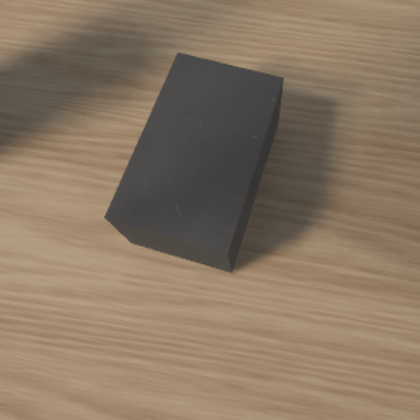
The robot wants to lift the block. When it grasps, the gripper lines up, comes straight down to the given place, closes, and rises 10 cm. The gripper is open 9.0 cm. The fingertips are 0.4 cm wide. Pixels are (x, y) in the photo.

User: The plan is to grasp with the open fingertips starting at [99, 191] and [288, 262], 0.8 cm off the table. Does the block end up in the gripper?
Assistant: Yes
